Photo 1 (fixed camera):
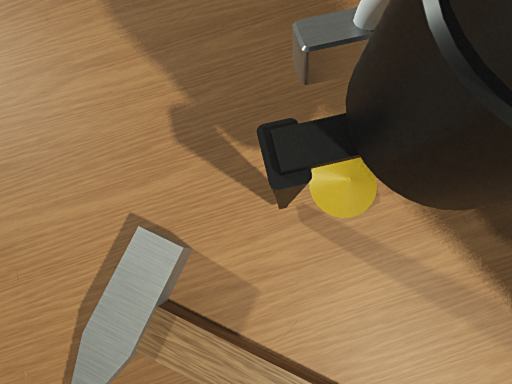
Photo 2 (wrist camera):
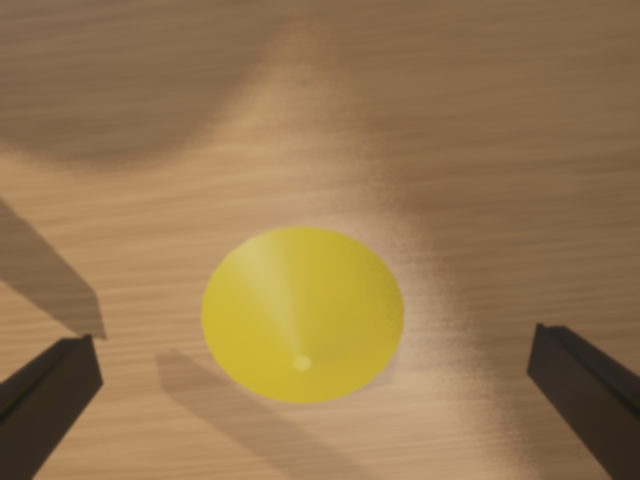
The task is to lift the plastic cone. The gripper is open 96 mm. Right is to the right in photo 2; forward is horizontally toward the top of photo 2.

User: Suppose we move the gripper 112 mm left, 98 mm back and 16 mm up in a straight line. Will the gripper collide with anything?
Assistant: Yes
